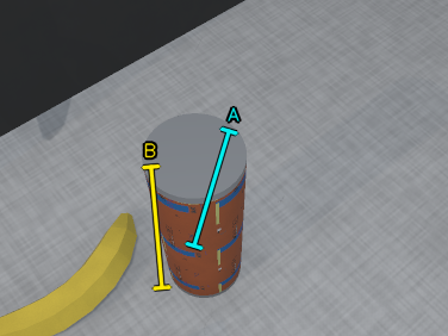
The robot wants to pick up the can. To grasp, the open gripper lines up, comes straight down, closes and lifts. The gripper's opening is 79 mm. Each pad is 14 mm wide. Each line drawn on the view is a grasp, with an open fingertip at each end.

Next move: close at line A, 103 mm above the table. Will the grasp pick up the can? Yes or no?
Yes
